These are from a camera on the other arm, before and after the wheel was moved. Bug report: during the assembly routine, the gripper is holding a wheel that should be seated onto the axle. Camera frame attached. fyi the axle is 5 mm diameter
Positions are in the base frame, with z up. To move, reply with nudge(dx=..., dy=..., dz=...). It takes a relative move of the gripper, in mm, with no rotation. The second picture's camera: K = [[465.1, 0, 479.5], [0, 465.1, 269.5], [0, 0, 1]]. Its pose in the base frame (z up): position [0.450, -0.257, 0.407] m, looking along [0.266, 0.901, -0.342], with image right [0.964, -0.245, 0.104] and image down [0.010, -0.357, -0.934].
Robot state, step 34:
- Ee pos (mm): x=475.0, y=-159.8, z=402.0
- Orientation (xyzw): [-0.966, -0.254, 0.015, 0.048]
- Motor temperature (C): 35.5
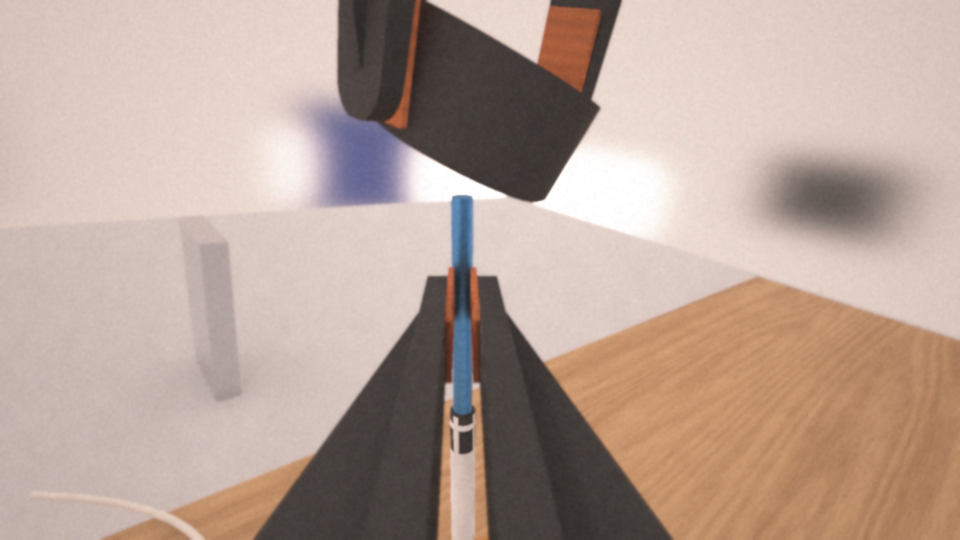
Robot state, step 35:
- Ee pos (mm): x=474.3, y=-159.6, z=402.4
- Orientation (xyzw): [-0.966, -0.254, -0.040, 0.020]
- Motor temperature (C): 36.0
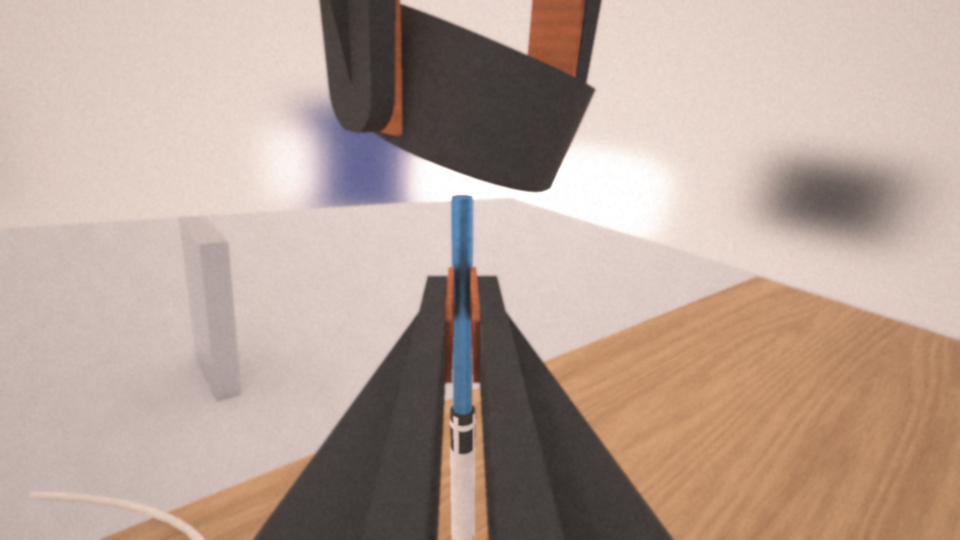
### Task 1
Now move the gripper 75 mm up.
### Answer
nudge(dx=0.0, dy=0.0, dz=75.0)
